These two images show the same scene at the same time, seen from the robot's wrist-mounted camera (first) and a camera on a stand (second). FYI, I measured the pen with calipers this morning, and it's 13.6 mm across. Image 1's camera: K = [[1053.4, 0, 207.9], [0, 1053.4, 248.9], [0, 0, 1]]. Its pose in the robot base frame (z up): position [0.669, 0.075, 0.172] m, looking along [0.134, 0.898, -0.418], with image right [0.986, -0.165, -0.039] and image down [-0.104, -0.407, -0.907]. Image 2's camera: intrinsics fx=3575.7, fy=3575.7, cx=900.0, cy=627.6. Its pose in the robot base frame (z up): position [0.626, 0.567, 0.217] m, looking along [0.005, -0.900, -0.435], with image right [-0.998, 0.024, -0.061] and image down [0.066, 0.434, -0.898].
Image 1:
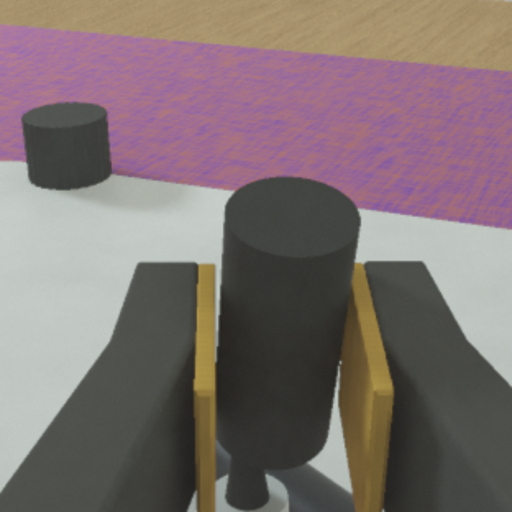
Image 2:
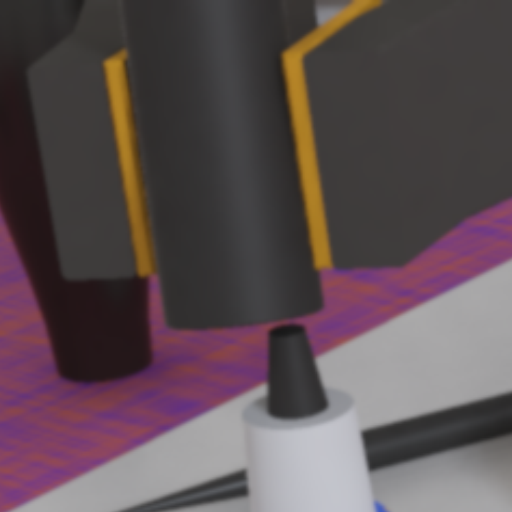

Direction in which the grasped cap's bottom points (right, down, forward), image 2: [0.10, 0.97, 0.21]
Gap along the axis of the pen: 0.002 m
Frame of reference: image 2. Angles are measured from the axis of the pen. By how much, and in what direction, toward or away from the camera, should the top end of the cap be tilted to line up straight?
14° toward the camera
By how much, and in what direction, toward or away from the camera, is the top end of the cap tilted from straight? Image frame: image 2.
14° away from the camera
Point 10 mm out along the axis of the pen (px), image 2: (274, 243)
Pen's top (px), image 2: (286, 330)
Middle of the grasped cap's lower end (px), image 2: (245, 318)
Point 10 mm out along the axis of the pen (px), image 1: (244, 388)
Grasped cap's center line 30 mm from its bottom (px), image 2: (207, 38)
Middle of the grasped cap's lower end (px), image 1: (270, 426)
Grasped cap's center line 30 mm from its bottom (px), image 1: (286, 269)
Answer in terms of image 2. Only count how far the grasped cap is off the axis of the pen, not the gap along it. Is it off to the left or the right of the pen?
left
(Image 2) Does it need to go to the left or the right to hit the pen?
right
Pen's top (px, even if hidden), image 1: (245, 446)
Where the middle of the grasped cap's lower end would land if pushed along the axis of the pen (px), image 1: (271, 438)
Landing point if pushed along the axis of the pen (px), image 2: (248, 336)
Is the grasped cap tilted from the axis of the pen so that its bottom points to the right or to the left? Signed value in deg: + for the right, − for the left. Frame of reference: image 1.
-4
